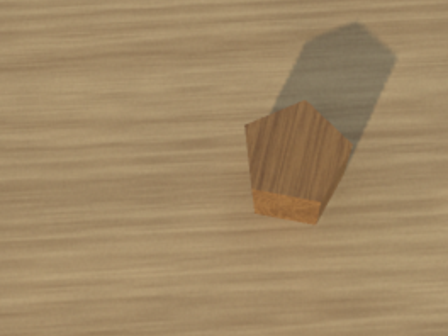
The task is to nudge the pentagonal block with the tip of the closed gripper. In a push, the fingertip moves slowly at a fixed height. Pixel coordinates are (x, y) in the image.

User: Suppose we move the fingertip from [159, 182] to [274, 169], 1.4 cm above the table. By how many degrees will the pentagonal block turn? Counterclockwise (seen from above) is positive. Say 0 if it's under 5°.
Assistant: 0
